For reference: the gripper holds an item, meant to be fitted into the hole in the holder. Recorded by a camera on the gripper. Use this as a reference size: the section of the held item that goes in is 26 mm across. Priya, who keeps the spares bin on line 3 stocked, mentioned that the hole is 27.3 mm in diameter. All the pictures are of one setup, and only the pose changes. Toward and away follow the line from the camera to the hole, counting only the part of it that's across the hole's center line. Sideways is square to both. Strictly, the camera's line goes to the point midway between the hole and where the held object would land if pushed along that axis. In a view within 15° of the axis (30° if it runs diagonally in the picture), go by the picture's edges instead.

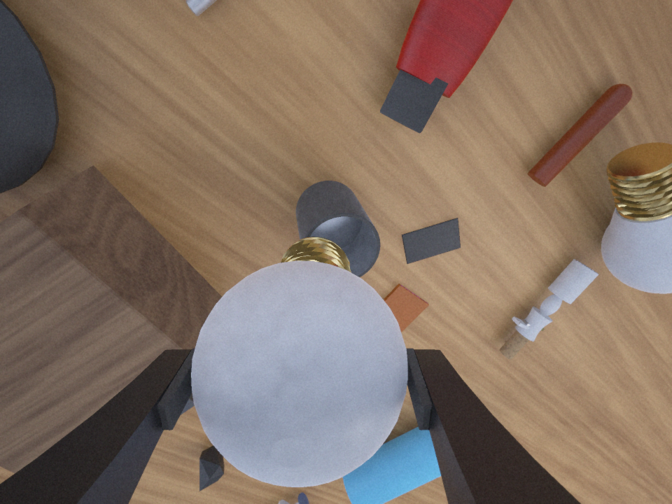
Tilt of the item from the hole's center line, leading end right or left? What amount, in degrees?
Right, 7°

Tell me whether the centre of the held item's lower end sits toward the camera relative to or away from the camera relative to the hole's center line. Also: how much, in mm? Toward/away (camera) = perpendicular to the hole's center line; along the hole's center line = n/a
Away, 2 mm

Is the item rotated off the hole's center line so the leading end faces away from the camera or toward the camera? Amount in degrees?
Away, 10°
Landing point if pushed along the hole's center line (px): (314, 261)

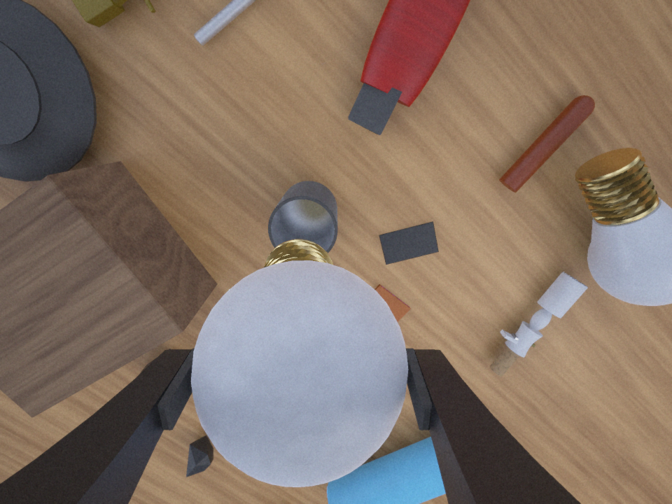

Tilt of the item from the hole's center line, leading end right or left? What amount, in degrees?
Left, 6°

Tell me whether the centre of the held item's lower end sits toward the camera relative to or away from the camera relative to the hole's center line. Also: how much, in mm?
Away, 7 mm

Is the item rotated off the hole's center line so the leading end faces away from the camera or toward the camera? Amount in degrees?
Away, 2°
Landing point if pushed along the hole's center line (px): (304, 246)

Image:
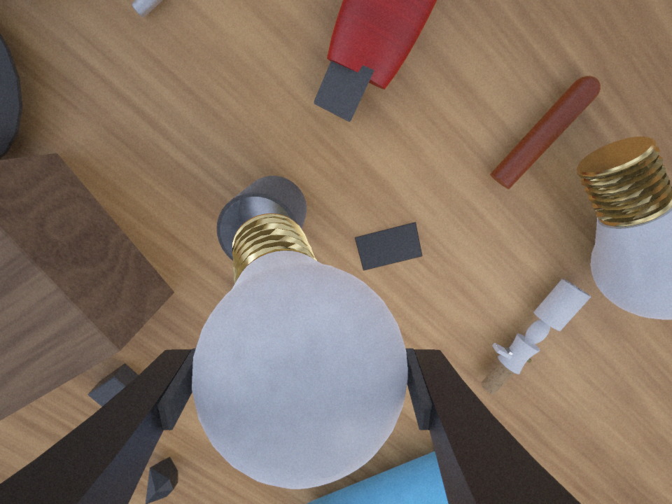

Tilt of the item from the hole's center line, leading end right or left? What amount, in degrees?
Left, 20°

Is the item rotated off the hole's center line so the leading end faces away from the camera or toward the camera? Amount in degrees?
Toward, 1°
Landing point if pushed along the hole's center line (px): (272, 238)

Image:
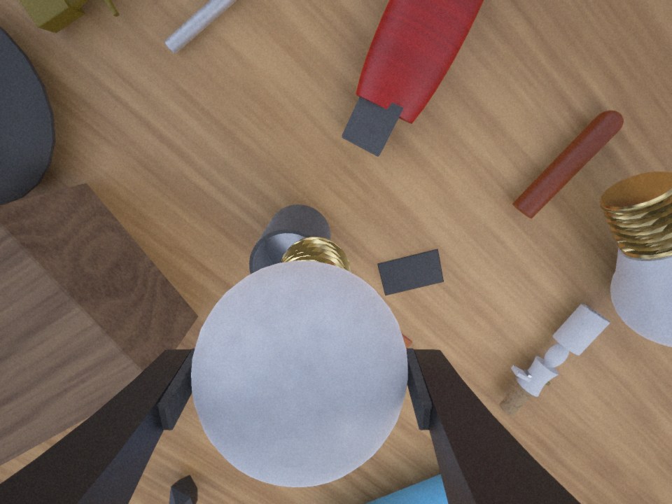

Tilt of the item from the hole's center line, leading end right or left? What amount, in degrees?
0°

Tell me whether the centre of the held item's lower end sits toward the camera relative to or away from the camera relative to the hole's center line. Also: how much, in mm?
Toward, 3 mm

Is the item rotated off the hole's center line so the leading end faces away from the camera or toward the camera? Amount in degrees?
0°
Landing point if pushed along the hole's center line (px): (315, 266)
